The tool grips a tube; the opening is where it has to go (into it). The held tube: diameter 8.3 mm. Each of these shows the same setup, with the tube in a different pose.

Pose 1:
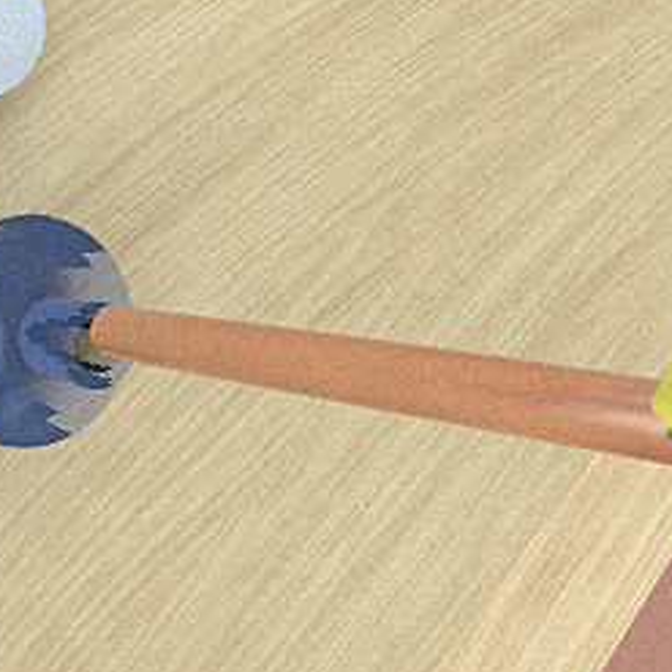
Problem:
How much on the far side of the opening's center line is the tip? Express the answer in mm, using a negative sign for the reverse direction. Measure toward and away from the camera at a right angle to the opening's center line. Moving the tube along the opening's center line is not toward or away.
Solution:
-2
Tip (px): (111, 331)
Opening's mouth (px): (98, 345)
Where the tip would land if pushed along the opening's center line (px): (90, 328)

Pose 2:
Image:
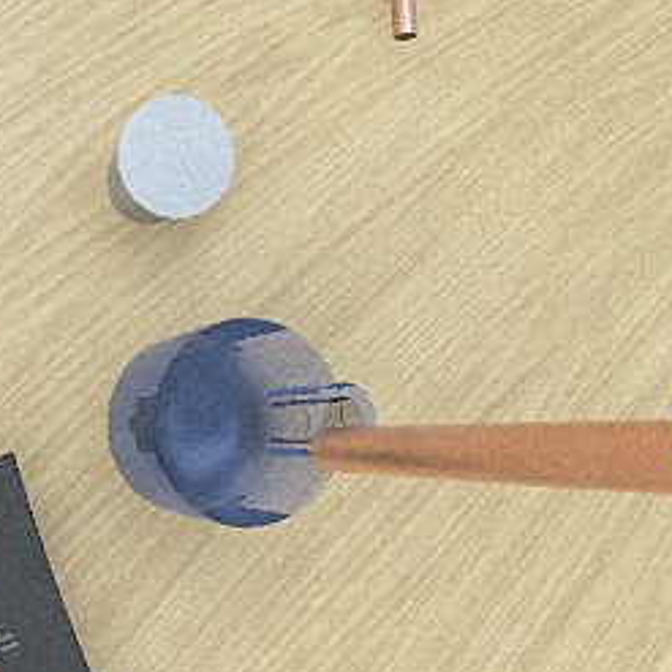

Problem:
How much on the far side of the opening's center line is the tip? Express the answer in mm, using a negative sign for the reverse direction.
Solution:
-5
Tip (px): (329, 449)
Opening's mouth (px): (343, 420)
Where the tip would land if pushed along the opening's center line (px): (321, 448)

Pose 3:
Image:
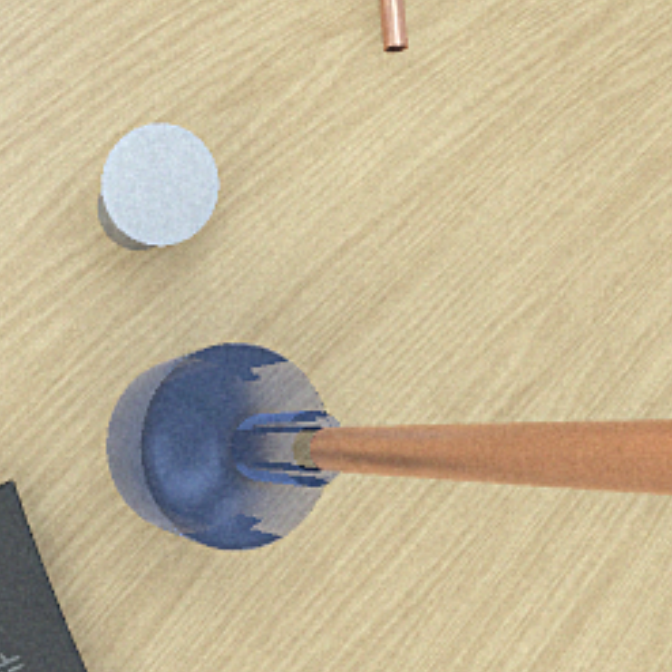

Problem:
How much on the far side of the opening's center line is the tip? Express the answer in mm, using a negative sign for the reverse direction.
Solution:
0
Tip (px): (329, 449)
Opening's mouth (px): (314, 448)
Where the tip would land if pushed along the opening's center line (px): (314, 448)

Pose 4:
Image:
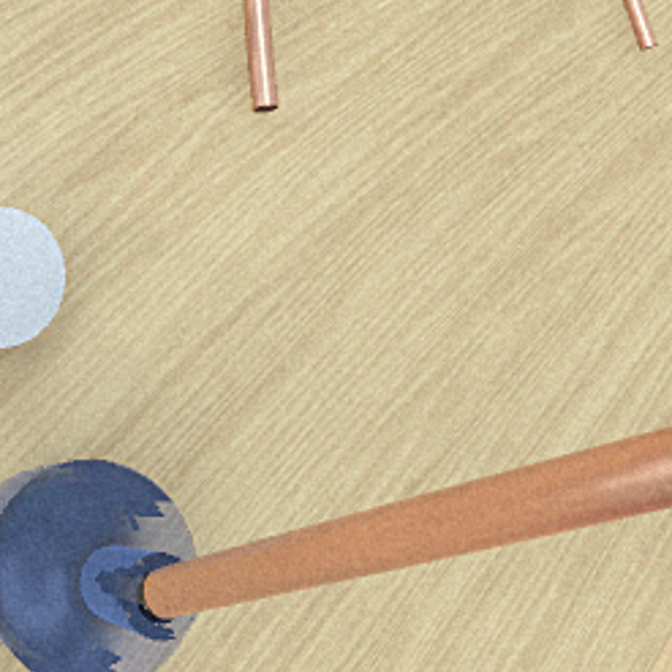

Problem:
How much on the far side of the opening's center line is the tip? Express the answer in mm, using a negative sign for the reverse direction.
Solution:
-1
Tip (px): (164, 593)
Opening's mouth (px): (161, 596)
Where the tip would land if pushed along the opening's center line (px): (156, 591)

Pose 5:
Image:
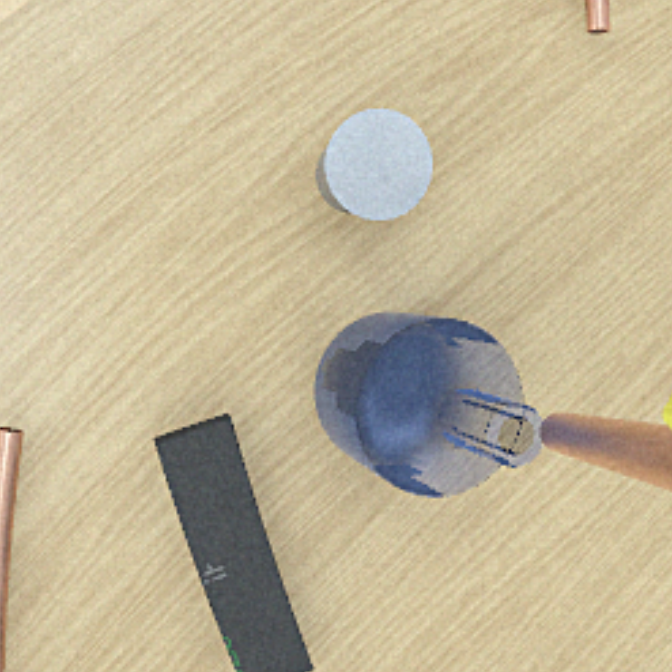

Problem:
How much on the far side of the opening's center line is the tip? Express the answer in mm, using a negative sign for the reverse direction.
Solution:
-2
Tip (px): (559, 432)
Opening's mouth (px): (516, 435)
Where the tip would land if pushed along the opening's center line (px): (513, 417)

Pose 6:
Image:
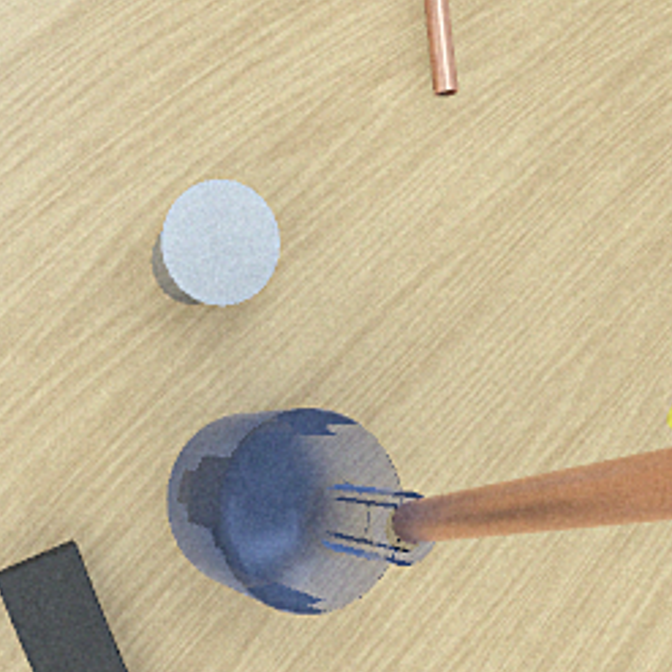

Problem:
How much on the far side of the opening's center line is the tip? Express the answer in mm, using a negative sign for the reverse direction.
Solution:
1
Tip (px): (412, 522)
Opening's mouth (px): (405, 528)
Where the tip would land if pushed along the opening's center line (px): (409, 521)

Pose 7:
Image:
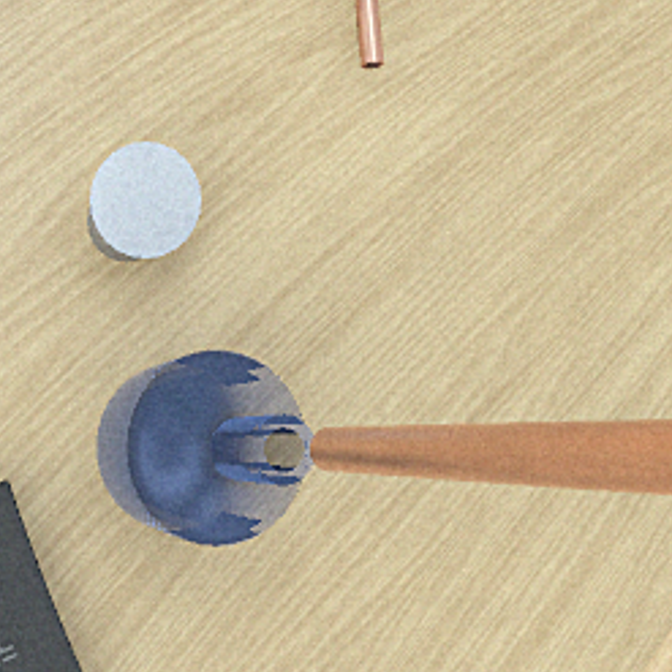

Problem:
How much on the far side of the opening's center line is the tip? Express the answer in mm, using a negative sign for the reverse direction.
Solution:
0
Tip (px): (329, 449)
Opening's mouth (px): (284, 449)
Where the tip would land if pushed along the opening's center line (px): (285, 448)

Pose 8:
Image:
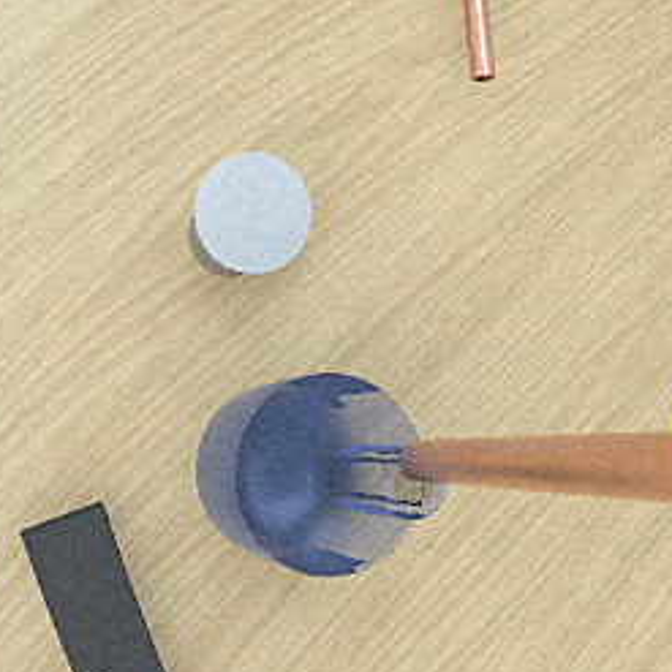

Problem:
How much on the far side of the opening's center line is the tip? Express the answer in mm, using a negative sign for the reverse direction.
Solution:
0
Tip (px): (418, 460)
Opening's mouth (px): (414, 482)
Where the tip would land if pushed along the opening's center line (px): (417, 460)
